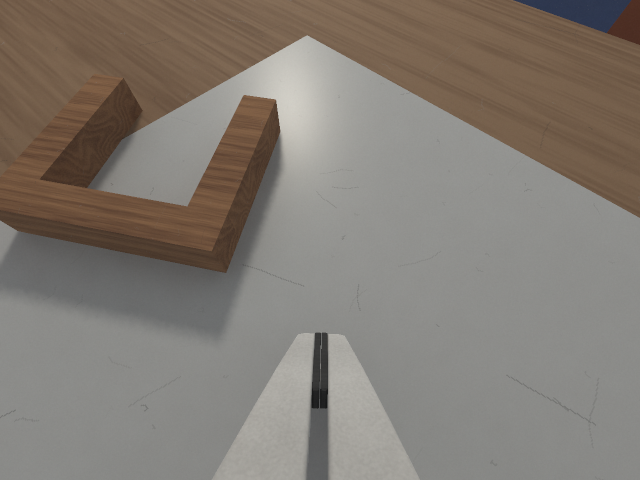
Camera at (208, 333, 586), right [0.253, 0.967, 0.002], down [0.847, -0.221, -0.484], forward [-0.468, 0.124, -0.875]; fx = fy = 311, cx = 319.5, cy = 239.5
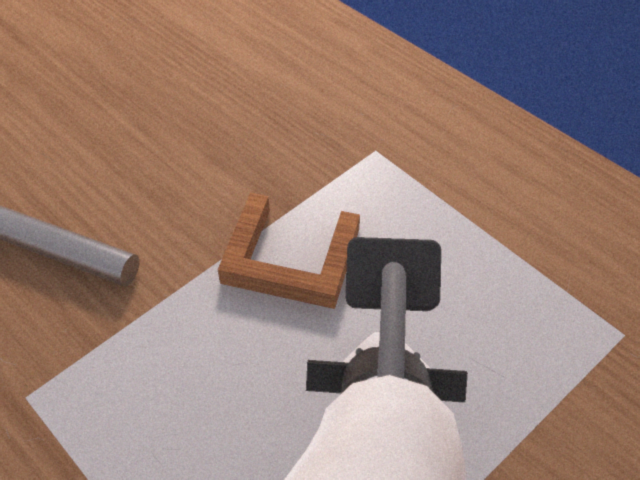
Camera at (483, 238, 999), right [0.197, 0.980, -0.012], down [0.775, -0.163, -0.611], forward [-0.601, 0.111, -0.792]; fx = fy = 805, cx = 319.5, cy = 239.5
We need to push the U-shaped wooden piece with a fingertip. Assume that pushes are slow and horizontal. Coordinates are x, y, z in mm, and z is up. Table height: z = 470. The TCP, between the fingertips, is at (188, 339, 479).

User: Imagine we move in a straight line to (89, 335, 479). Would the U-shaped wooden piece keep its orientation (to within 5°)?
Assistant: No

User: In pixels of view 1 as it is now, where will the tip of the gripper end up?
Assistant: (260, 137)

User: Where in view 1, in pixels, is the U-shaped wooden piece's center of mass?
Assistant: (143, 177)

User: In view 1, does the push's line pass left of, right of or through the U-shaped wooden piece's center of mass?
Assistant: Right of it
